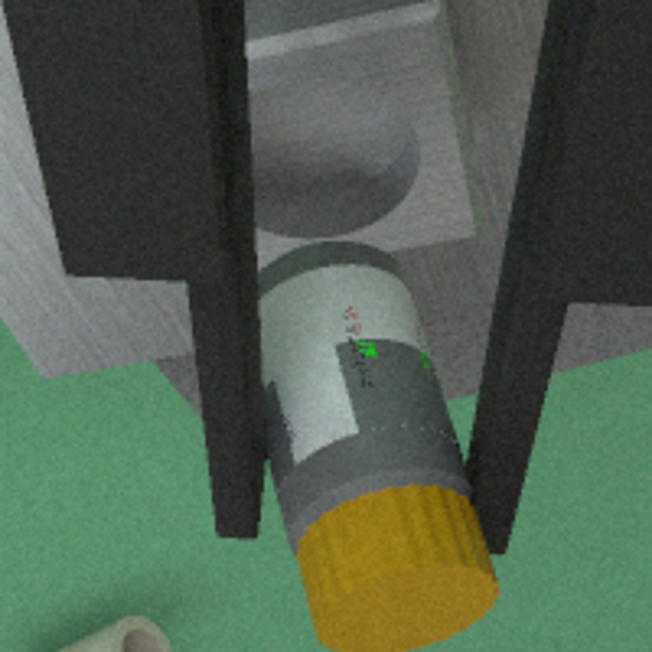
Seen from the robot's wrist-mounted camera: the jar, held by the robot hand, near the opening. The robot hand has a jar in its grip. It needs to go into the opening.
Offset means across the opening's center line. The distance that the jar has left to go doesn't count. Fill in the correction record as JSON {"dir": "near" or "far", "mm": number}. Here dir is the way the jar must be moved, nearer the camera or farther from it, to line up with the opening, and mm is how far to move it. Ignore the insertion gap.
{"dir": "far", "mm": 1.6}
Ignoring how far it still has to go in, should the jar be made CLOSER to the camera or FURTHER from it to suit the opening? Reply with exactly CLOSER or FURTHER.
FURTHER
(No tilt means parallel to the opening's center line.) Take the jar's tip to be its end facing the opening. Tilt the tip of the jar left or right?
Right
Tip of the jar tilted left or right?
Left
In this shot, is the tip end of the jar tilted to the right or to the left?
It's tilted to the left.
